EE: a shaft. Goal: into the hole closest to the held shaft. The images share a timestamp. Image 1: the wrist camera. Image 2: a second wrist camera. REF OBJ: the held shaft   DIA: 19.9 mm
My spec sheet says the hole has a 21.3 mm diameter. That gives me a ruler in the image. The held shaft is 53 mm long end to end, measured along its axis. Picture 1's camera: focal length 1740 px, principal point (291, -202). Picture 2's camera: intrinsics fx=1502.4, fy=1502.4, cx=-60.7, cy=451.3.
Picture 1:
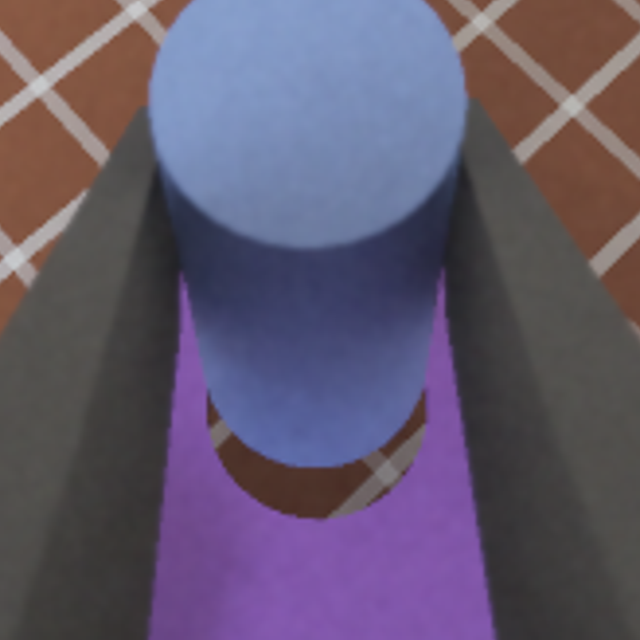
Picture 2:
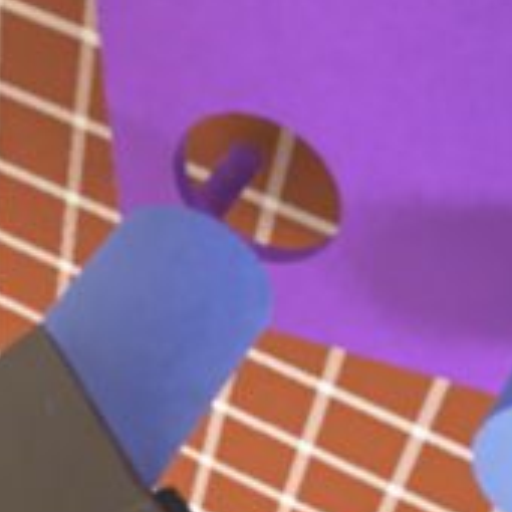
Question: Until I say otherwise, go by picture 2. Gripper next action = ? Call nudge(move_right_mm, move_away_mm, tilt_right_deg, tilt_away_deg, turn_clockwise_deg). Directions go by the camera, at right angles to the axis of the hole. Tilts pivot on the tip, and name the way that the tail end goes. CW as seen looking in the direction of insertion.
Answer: nudge(-0.1, 0.0, 0, 0, 0)

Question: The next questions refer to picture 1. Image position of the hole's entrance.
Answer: (316, 401)

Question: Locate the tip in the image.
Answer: (314, 349)

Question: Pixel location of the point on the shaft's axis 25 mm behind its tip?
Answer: (311, 248)

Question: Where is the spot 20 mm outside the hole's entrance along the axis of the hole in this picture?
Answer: (315, 336)

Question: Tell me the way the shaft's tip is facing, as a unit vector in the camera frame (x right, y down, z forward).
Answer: [0.02, 0.56, 0.83]

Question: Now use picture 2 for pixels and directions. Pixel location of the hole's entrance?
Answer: (255, 190)

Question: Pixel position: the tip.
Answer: (190, 277)

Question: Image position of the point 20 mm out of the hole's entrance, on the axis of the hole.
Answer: (174, 297)

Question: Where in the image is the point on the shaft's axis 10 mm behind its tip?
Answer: (147, 335)

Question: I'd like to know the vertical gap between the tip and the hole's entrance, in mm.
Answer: 16.4

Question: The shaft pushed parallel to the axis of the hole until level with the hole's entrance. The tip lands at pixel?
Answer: (256, 190)

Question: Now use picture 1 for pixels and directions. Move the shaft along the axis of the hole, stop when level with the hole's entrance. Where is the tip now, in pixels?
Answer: (315, 402)

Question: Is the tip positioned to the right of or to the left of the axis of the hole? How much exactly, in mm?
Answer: 0.1 mm left
